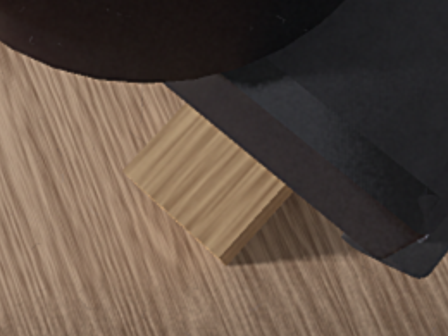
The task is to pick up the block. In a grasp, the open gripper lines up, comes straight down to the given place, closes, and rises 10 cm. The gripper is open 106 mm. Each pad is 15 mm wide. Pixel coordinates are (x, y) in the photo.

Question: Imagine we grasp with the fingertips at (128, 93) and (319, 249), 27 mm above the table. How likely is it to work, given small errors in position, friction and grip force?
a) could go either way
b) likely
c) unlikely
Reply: b
